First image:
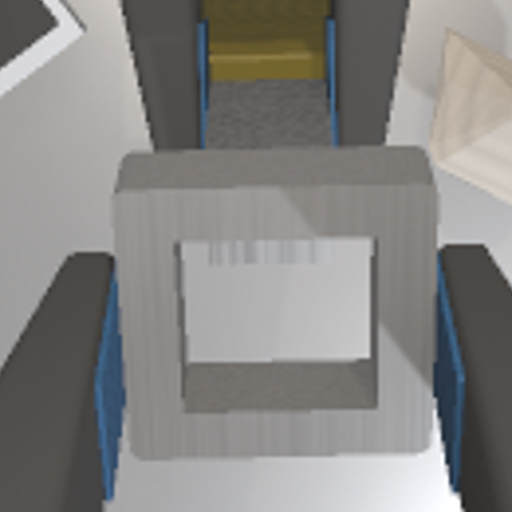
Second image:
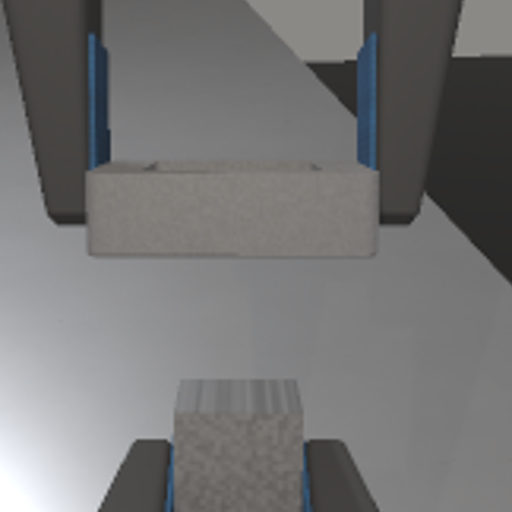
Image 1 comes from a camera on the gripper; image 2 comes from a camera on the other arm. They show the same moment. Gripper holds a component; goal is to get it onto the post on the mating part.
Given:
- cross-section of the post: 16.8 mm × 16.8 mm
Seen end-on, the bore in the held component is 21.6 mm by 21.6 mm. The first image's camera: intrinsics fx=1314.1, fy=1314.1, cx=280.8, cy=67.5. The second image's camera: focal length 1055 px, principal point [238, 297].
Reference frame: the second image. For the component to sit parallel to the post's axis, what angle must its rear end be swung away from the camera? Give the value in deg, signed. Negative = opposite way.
0.0
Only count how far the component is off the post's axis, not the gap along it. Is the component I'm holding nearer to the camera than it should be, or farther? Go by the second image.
It's nearer than it should be.
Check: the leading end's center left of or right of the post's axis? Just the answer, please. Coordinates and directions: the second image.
Left
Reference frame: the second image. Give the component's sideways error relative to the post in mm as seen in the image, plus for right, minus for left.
-0.7 mm
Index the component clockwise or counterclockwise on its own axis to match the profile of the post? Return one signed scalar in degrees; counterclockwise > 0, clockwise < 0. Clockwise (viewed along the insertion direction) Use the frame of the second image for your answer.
0.0
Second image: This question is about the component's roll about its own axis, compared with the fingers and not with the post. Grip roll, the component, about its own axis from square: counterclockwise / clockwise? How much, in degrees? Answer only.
0.0 degrees
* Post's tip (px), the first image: [270, 208]
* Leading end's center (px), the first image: [277, 281]
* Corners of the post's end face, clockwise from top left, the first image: [203, 151], [333, 148], [334, 262], [208, 265]
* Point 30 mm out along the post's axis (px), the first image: [272, 335]
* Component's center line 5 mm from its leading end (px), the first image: [277, 304]
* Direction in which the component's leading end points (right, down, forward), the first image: [-0.01, -0.37, 0.93]
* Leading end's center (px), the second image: [233, 239]
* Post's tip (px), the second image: [238, 395]
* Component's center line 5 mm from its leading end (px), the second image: [233, 201]
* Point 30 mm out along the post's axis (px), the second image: [238, 175]
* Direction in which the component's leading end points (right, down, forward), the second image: [0.00, 0.98, 0.18]
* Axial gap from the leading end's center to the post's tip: 21.7 mm
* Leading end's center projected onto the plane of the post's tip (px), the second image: [233, 399]
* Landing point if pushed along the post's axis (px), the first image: [275, 195]
